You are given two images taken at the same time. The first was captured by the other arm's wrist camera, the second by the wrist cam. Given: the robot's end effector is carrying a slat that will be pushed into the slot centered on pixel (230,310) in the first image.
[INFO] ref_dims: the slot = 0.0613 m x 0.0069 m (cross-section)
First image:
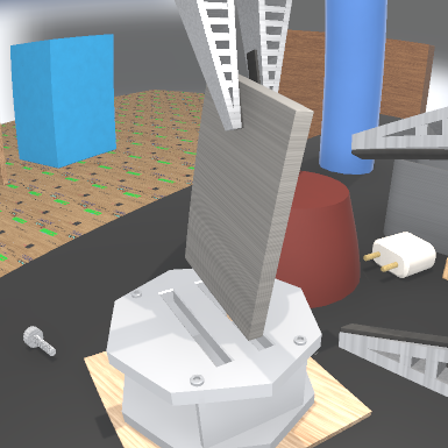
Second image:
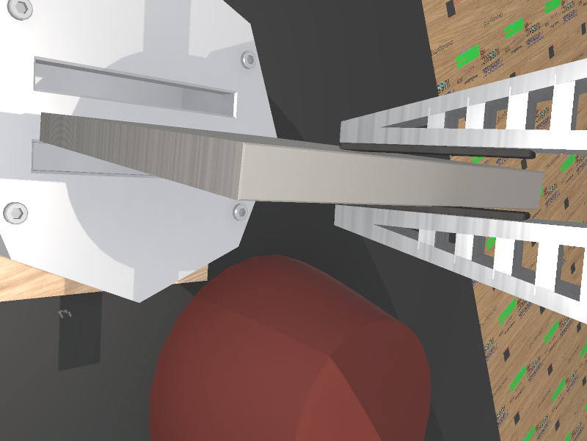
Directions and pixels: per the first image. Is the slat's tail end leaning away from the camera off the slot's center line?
no
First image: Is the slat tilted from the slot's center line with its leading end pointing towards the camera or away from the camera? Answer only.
away
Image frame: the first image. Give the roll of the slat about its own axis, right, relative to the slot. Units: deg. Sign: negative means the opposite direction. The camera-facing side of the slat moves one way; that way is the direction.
0
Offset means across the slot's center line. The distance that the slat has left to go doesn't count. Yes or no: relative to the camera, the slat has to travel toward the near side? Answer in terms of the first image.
No
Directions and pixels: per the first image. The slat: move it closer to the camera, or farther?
Farther
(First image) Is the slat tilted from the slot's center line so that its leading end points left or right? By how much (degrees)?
left, 8°
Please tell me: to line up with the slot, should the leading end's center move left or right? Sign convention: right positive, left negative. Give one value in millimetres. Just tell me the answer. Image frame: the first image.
4.8
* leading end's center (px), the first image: (219, 294)
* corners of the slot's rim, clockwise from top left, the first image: (196, 282), (208, 279), (273, 344), (259, 349)
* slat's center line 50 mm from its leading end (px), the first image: (235, 189)
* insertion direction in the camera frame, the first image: [-0.08, 0.86, 0.50]
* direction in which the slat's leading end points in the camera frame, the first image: [-0.23, 0.81, 0.54]
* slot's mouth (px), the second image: (145, 163)
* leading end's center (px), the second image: (163, 138)
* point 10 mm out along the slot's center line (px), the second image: (165, 164)
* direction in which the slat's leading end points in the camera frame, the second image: [-0.59, -0.18, 0.79]
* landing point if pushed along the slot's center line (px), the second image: (138, 138)
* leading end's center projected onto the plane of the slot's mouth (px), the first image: (220, 317)
